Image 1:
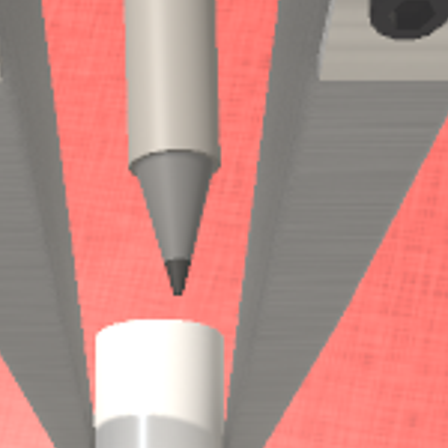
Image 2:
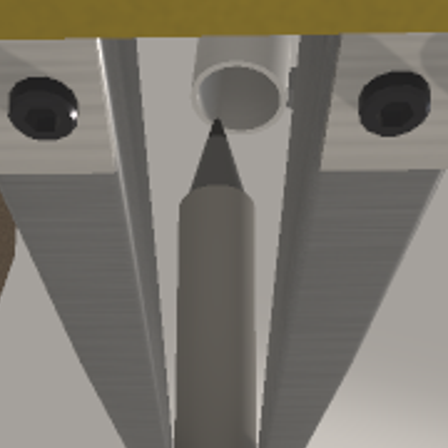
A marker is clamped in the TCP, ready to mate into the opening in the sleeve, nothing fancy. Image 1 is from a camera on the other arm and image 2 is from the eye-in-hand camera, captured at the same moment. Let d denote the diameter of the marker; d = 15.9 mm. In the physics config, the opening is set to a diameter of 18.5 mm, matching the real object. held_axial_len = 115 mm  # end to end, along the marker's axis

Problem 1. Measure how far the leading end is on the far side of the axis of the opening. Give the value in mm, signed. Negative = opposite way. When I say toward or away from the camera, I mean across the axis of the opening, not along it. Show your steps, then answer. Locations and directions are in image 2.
Image 2: leading end at [217, 121], opening at [238, 99]
Image 1: leading end at [178, 294], opening at [159, 339]
Let g be the gap along the axis, d the offset away from image 2's camera, and s the offset to the right in image 2
s ≈ -4.1 mm
In image 2 it looks 4.6 mm out along the axis: 0.73 g + 0.69 d + 0.01 s = 4.6
In image 1 it looks 3.2 mm across the axis (right is positive): -1.0 d - 0.05 s = 3.2
Solving: g = 9.2 mm, d = -3.0 mm
=> -3.0
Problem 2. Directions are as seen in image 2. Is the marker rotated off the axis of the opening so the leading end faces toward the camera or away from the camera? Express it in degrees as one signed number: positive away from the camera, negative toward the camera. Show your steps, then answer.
If it were straight, the marker would be seen about 48° from end-on
It's seen about 49° from end-on
Its tail end leans 49 - 48 = 1° away from the camera, so its leading end points toward the camera
=> -1
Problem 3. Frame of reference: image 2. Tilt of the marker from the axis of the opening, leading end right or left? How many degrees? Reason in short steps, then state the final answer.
Leading end at [217, 121]
50 mm back along its center line: [216, 329]
If it were straight, that would be at [194, 324]
The difference has a component of 22.4 px right
At about 5.01 px/mm, that's 22.4 / 5.01 = 4.5 mm
Its tail end leans asin(4.5 / 50) = 5° that way, so its leading end points left
=> 5° left
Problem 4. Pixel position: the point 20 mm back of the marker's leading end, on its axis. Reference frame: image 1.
[175, 179]
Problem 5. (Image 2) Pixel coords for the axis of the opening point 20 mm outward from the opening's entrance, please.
[230, 174]
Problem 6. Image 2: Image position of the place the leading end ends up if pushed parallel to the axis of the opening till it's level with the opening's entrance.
[221, 87]
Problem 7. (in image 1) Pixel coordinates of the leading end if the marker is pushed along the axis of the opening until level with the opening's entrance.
[178, 346]
